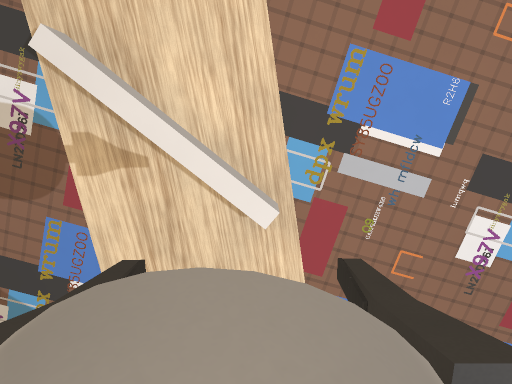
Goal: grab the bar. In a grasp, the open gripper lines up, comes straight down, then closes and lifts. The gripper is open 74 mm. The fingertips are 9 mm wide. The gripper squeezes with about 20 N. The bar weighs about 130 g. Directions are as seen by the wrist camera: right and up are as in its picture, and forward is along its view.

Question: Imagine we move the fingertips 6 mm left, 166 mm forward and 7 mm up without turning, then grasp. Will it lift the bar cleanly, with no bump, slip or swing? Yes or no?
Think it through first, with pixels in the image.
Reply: Open fingertips: (202, 217) and (283, 216)
Their height above the table: 16 mm
Way in: clear.
The fingers overlap it by 15 mm from their tips.
They only catch its edge, so the first finger pushes it aside.
Answer: No
